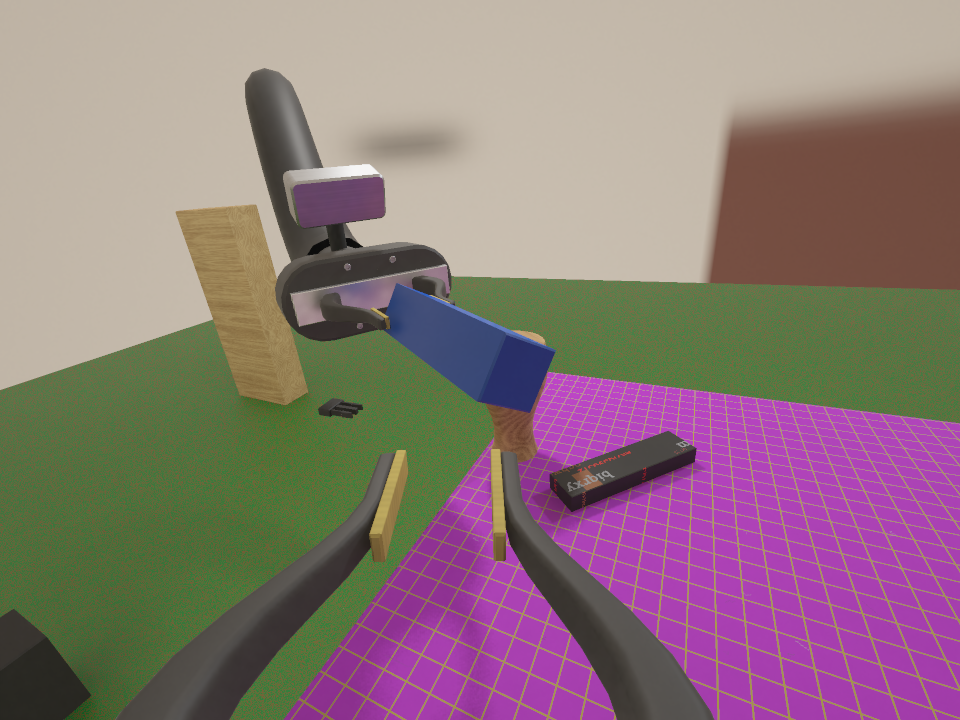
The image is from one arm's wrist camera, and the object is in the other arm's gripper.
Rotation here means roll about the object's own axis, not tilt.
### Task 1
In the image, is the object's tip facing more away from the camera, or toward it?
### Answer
Toward
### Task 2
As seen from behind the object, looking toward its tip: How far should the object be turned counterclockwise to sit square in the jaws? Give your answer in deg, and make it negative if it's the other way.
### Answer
-30
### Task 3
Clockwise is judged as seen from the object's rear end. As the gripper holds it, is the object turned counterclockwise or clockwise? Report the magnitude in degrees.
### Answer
Counterclockwise, 30°
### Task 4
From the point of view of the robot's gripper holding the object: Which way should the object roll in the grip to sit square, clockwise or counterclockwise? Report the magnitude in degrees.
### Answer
Clockwise, 30°
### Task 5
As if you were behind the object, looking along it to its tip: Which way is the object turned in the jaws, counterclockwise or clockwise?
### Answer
Counterclockwise
